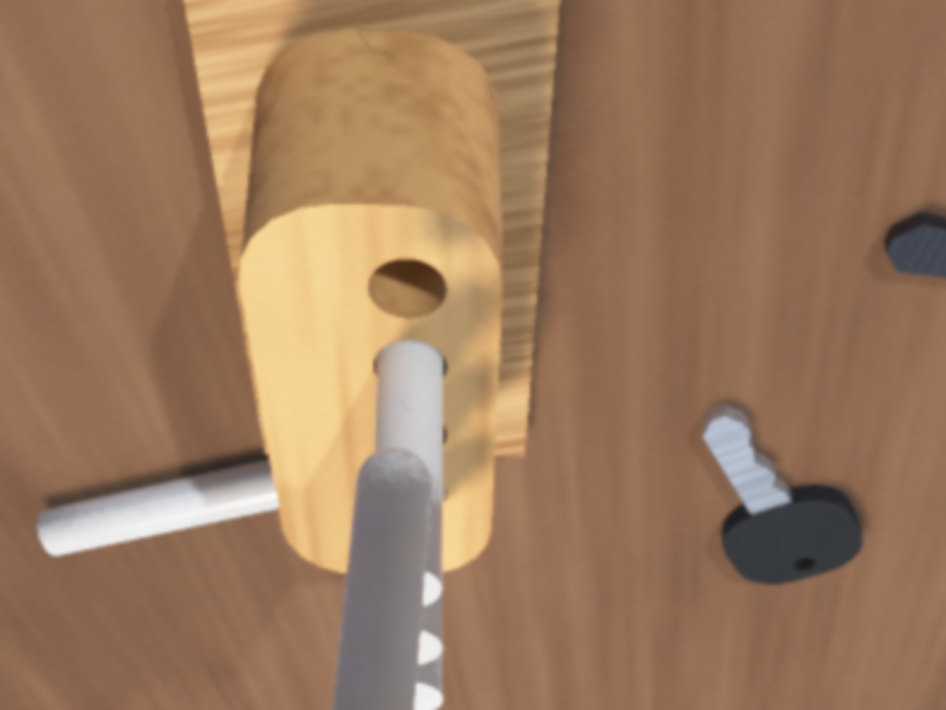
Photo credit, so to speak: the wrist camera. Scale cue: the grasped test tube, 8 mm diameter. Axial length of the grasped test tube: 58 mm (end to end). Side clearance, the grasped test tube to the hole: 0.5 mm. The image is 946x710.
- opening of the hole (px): (407,289)
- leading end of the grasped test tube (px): (396,455)
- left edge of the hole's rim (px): (367,287)
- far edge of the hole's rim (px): (406,318)
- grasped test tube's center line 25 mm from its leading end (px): (377,665)
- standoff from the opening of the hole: 24 mm
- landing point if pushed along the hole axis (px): (401,287)
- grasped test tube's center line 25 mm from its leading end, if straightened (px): (391,658)

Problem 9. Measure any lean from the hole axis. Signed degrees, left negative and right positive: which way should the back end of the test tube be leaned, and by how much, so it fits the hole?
+3°

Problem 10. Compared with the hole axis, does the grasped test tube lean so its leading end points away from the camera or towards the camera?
towards

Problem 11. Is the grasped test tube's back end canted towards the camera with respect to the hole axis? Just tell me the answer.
no
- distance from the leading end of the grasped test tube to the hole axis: 1 mm
